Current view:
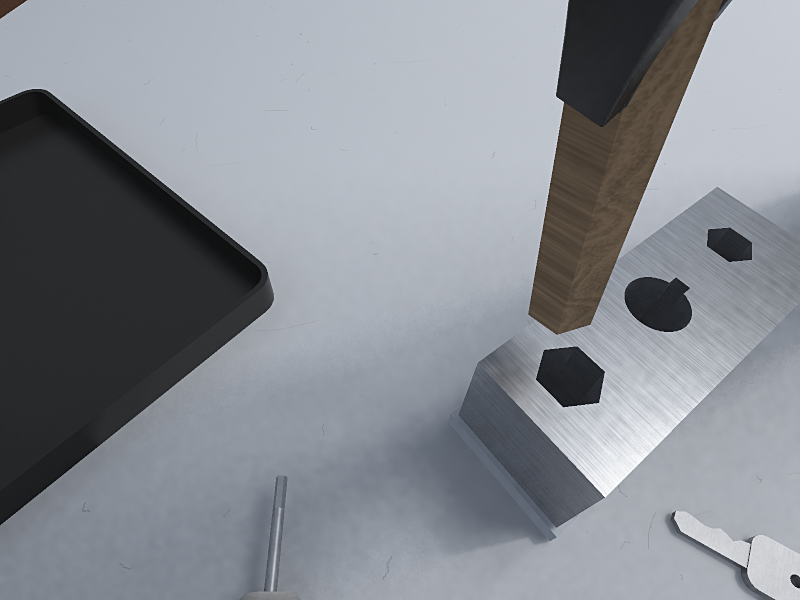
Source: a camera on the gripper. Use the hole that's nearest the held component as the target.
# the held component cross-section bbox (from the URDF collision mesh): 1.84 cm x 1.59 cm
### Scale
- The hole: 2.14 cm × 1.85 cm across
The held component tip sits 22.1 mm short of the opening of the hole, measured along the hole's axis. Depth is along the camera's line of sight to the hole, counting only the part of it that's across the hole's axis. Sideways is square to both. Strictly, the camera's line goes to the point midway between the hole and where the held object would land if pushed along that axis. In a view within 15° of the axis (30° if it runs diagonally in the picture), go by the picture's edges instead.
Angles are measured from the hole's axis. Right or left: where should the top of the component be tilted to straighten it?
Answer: right
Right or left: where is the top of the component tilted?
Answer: left
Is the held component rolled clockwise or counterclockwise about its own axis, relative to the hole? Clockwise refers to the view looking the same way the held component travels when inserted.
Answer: counterclockwise
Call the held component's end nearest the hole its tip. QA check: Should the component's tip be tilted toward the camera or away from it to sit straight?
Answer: The tip should be tilted 9.3° toward the camera.
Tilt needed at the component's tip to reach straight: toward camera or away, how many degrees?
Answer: Toward, 9.3°
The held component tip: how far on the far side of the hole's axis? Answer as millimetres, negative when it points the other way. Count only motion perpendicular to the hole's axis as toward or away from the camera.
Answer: +3.4
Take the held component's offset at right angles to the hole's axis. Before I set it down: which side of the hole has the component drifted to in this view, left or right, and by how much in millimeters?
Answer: Left, 12.4 millimeters
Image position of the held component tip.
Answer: (560, 304)
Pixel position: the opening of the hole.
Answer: (570, 375)
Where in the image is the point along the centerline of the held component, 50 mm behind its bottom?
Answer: (598, 170)
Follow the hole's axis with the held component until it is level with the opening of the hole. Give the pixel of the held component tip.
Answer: (538, 344)
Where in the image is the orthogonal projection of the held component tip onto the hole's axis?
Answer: (598, 338)
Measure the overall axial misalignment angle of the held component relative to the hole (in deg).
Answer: 11.0°
